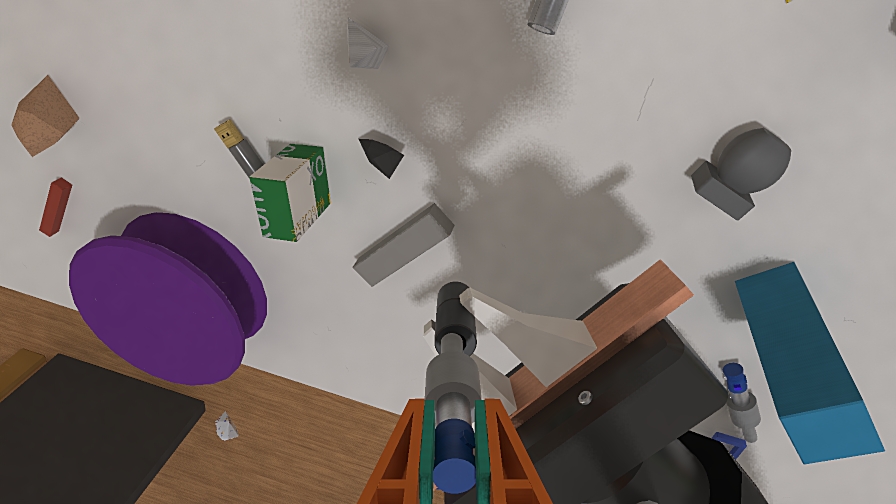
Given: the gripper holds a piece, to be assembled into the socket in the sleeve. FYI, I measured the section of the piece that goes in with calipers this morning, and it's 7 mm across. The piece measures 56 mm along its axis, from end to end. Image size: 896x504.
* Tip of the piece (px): x=451, y=342
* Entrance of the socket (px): x=455, y=343
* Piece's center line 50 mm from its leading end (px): x=454, y=455
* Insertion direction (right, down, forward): [0.00, -0.35, 0.94]
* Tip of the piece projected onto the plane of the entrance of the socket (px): x=451, y=338
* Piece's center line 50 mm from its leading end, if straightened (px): x=450, y=451
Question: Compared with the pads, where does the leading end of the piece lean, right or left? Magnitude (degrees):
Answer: Left, 1°
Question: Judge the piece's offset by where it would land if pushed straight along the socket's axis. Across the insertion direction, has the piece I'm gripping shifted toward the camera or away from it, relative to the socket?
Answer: It has shifted toward the camera.
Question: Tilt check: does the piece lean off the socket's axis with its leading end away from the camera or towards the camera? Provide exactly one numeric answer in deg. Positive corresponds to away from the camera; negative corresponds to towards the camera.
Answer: -1
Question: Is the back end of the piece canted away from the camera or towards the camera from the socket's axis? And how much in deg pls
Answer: Away, 1°
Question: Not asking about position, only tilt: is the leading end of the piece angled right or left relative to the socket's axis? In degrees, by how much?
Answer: Left, 1°
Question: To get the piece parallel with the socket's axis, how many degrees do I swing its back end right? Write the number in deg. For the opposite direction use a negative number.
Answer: -1
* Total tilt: 2°
